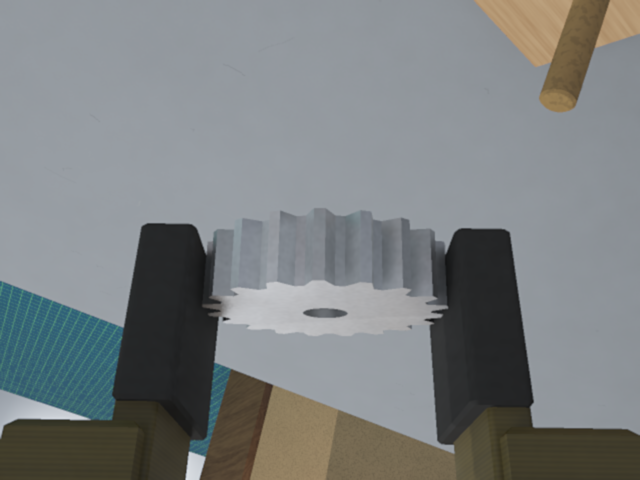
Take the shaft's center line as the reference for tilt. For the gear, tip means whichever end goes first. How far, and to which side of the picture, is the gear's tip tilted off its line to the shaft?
21.7° to the left
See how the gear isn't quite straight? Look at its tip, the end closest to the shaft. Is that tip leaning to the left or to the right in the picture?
Left
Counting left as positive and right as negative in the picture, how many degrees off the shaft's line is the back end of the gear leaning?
-21.7°
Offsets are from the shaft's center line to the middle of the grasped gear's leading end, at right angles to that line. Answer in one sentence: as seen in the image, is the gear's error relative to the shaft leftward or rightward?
Its error is leftward.
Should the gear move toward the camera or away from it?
toward
